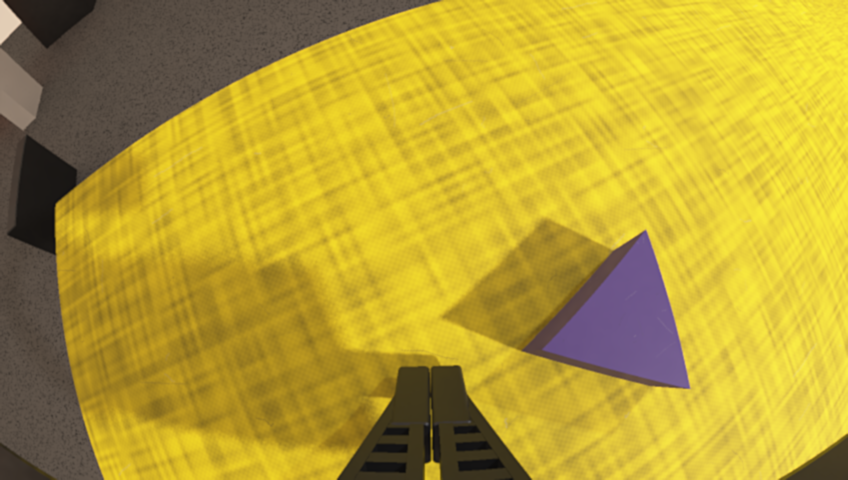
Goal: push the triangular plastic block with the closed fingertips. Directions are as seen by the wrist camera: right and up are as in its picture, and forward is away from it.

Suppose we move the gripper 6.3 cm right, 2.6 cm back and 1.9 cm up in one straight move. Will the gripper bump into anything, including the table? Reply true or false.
true

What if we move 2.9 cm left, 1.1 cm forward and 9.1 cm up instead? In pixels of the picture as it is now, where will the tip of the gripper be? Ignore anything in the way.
[353, 130]
